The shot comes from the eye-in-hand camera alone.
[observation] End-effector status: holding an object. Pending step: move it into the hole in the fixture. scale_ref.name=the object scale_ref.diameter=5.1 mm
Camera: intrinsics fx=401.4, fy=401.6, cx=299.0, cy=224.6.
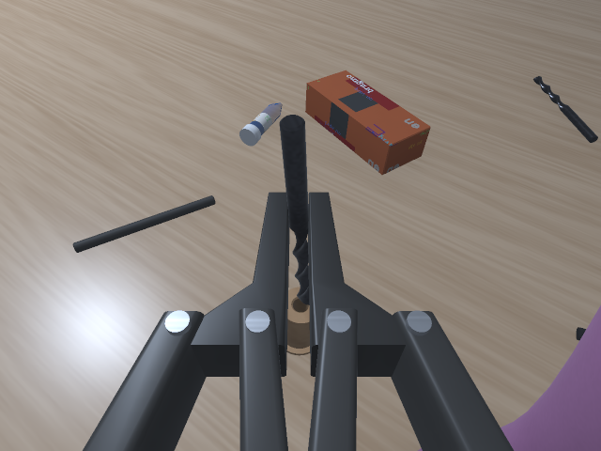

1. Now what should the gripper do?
Tilt the object's top 4° to the right and 4° away from the viewer, pivoting on its lower end. Move the object 1 mm to the left. Then push it straight in.
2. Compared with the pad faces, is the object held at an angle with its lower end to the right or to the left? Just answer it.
right
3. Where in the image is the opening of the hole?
[300, 304]
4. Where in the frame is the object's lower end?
[304, 299]
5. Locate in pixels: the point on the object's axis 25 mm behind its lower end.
[301, 260]
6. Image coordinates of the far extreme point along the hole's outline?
[301, 297]
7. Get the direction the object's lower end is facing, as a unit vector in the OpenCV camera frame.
[0.04, 0.62, 0.79]
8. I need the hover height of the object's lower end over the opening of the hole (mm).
4
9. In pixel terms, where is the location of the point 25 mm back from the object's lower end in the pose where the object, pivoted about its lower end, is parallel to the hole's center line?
[307, 255]
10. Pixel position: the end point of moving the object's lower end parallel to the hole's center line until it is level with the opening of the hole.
[303, 305]
